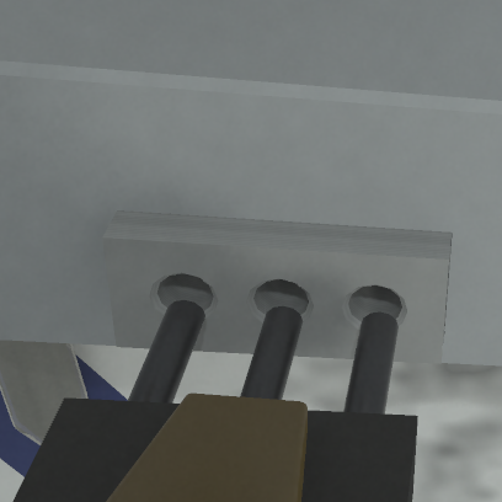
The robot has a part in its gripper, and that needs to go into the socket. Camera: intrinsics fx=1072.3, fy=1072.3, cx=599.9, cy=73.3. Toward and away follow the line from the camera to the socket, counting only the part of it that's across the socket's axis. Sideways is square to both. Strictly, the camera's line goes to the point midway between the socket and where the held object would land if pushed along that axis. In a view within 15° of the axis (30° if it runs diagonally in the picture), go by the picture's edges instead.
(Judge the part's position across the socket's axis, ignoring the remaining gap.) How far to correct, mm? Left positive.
1.0 mm
